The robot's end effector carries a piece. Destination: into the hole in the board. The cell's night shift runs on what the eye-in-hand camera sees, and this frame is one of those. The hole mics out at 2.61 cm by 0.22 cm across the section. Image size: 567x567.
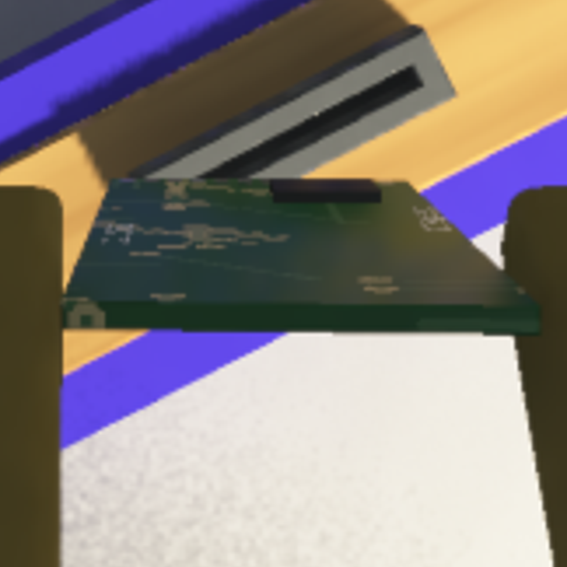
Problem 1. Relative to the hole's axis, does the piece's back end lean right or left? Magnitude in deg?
3.5 deg left
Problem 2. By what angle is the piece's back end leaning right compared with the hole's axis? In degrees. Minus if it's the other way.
-3.5
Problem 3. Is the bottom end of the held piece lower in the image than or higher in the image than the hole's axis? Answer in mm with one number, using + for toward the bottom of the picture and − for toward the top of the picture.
2.7
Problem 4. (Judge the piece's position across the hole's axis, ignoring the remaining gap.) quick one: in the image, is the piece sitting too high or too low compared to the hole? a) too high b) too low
b
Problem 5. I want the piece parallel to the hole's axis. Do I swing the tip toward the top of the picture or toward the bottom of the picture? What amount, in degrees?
1.6 deg up
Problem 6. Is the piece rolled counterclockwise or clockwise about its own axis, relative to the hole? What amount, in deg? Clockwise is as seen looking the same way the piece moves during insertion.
27.8 deg clockwise
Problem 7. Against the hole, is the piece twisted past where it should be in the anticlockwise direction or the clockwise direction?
clockwise
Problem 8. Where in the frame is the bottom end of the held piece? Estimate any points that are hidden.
[258, 187]
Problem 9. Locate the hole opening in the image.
[293, 138]
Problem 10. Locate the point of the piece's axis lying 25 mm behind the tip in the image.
[268, 222]
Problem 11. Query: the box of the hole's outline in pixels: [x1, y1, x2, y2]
[165, 64, 422, 212]
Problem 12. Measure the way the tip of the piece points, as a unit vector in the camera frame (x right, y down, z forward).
[0.06, -0.09, 0.99]
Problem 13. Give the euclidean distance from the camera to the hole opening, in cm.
18.9 cm
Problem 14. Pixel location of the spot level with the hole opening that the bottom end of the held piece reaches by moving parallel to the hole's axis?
[243, 167]
